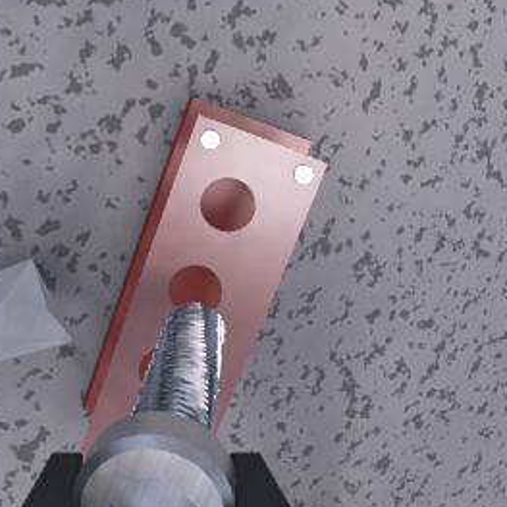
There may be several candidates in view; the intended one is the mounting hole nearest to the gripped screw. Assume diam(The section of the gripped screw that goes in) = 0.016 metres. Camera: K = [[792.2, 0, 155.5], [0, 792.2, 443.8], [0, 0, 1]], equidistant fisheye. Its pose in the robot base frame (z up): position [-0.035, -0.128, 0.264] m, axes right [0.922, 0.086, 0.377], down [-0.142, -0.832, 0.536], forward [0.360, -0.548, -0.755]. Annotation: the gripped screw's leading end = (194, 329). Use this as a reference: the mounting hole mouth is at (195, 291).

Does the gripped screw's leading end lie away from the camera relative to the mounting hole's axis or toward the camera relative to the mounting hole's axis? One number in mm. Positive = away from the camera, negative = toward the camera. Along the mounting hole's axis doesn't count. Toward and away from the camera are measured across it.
1.6
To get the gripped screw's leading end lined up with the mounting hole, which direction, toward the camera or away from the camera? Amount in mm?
toward, 1.6 mm
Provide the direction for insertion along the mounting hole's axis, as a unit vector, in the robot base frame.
[0.43, -0.12, -0.89]
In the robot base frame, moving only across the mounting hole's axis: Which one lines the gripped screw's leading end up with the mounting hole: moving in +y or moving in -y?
+y
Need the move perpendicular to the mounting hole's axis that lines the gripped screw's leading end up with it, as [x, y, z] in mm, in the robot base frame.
[-0.1, 1.6, -0.2]
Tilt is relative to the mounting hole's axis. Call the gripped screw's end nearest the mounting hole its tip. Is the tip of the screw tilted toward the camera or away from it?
away
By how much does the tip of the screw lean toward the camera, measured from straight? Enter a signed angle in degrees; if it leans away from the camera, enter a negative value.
-2°
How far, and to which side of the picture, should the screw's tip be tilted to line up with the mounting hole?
3° to the left
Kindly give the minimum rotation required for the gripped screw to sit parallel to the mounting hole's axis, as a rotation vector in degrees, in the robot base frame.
[1, 3, 0]
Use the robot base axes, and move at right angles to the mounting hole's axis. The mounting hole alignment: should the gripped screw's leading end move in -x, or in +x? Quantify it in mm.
-x, 0.1 mm
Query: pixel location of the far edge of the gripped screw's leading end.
(193, 355)
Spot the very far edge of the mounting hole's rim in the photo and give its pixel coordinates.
(194, 316)
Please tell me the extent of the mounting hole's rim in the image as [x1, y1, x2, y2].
[168, 264, 222, 316]
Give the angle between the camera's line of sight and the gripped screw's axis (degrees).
17°
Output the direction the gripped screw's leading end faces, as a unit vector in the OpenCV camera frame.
[0.11, -0.42, 0.90]
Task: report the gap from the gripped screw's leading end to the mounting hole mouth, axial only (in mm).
32.9 mm
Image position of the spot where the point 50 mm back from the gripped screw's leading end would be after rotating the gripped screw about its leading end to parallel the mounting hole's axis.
(192, 405)
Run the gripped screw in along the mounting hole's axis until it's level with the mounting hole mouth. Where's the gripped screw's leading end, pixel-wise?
(195, 296)
